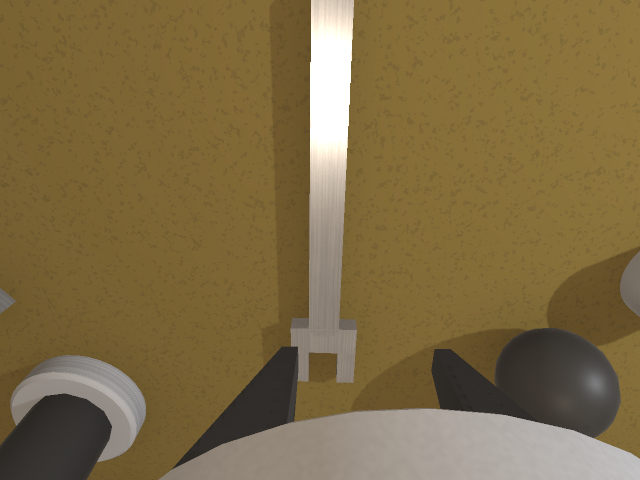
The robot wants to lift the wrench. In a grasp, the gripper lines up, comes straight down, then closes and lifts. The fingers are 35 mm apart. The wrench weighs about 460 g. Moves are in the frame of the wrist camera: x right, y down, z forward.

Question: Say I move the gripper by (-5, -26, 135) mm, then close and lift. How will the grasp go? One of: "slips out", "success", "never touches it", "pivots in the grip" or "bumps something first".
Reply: success
